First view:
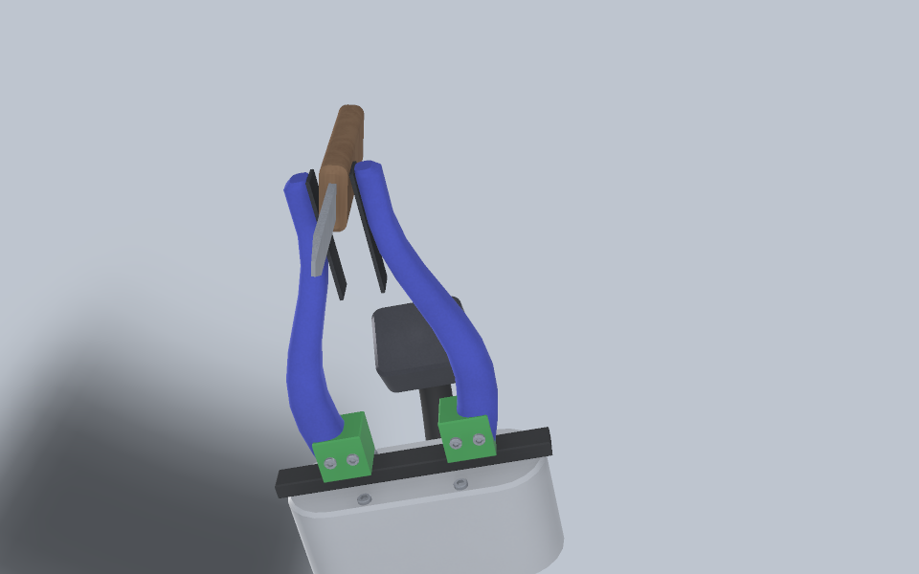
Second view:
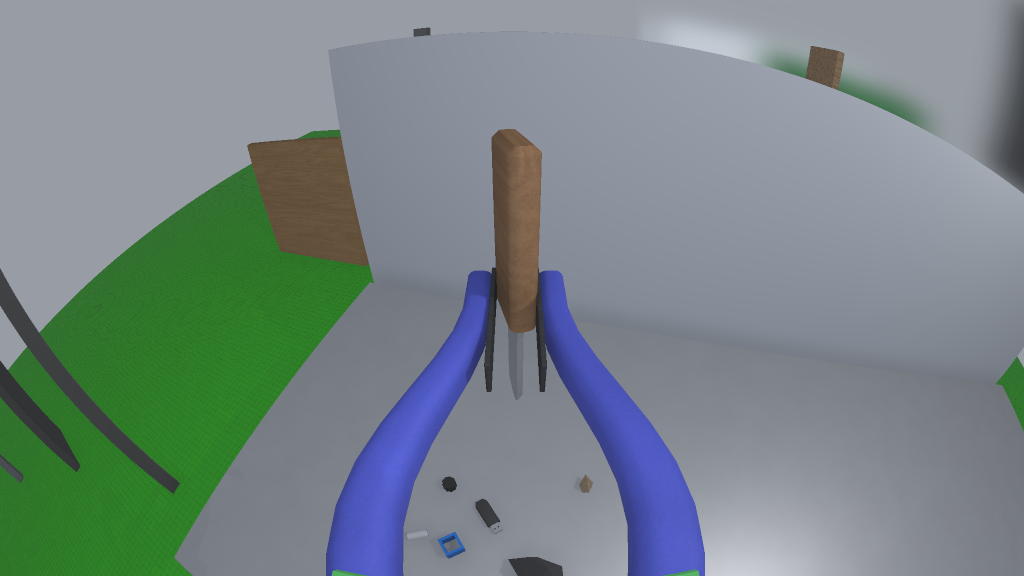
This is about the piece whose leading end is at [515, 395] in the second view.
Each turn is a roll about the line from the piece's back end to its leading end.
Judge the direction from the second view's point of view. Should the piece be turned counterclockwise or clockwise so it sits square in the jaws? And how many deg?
15° clockwise

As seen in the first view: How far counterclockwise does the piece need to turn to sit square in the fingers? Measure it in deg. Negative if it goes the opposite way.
15

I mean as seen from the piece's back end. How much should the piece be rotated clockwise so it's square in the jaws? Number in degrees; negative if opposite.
15

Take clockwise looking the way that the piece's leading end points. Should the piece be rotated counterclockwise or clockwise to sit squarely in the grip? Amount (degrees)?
15° clockwise
